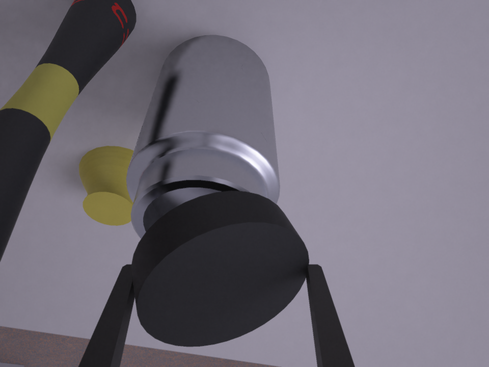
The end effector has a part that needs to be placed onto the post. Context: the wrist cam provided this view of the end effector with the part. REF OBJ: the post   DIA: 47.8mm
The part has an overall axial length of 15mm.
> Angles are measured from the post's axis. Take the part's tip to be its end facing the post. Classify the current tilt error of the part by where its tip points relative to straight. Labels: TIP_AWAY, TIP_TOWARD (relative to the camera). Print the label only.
TIP_AWAY
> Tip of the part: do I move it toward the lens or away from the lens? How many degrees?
Toward the lens, 10°
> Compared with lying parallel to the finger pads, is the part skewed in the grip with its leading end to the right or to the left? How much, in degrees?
20° left
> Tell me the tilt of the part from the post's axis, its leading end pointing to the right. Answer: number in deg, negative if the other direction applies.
-19
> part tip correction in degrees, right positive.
19
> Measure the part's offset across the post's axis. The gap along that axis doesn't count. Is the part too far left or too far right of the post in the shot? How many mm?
Right, 6.0 mm
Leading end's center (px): [215, 256]
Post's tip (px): [200, 227]
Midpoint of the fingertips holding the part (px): [222, 268]
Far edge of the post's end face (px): [197, 263]
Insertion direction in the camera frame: [0.00, -0.70, 0.71]
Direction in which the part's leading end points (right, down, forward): [-0.34, -0.56, 0.75]
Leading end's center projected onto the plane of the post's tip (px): [217, 229]
